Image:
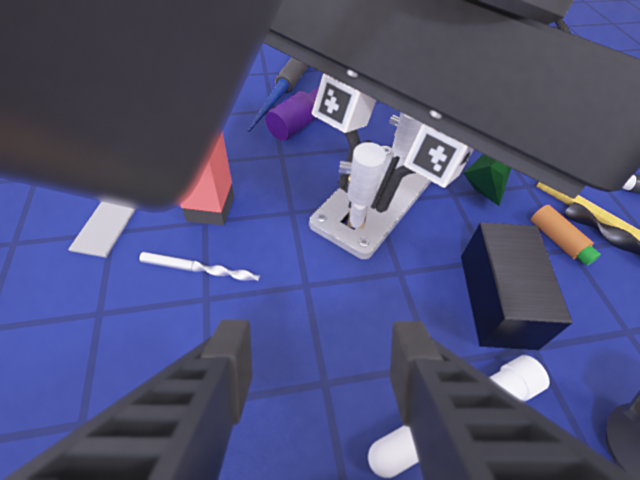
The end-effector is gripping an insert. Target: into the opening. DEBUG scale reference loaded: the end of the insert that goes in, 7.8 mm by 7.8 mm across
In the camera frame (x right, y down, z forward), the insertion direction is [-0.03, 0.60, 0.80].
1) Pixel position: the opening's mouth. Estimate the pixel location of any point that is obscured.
(351, 220)

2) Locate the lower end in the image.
(356, 221)

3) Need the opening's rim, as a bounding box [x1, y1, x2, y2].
[339, 211, 362, 229]

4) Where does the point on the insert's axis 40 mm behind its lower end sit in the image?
(368, 159)

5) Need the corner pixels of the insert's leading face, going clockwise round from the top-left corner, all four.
(349, 213), (365, 216), (363, 229), (347, 226)

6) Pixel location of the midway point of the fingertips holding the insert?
(360, 199)

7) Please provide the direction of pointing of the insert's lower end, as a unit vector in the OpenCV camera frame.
[-0.03, 0.55, 0.84]

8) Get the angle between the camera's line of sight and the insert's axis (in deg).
37°

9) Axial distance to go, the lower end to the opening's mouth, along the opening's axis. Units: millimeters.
9.3 mm

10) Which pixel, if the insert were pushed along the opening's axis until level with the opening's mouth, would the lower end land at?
(354, 233)

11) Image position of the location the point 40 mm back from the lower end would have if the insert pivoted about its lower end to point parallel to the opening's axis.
(368, 155)

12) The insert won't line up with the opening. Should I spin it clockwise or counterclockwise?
Spin it 26° clockwise.

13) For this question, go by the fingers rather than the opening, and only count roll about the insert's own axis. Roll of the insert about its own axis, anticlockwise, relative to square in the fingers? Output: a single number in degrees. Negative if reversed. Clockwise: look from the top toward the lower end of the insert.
28

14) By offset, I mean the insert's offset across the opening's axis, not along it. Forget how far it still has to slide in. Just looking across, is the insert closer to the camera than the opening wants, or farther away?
closer

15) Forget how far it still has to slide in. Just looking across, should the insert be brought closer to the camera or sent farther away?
farther away

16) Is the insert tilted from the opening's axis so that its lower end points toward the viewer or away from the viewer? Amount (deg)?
away, 4°

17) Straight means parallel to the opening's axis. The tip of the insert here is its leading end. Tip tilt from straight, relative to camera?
4° away from the camera.
